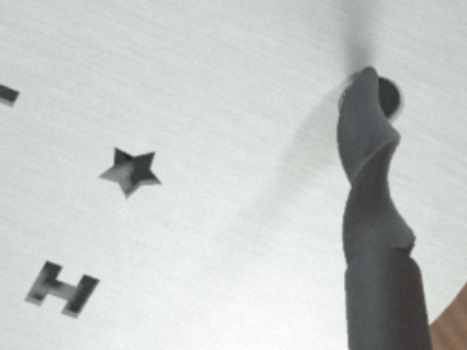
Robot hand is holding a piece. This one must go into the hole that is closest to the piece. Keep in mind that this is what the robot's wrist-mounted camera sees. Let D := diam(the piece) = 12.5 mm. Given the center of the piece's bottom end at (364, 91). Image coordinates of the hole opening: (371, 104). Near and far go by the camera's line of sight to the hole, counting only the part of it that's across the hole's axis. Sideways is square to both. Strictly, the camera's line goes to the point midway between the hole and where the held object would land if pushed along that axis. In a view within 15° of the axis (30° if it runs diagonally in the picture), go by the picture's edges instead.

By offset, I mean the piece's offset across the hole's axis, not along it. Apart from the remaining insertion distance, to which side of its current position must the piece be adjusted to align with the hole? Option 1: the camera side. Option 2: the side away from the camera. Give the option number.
2
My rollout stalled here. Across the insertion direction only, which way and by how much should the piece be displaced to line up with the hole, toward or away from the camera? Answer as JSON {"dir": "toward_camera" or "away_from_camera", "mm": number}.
{"dir": "away_from_camera", "mm": 6}
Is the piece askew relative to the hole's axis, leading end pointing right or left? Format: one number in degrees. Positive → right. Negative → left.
6
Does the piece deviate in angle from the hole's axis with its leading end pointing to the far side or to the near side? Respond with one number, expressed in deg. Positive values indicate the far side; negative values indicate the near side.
3
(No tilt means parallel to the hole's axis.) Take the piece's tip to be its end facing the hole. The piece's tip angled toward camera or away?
away
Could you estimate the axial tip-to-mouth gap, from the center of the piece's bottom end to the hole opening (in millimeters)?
4 mm
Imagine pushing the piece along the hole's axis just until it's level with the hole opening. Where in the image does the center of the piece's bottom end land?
(361, 82)
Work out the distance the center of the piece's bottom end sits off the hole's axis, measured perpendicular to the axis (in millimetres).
6 mm
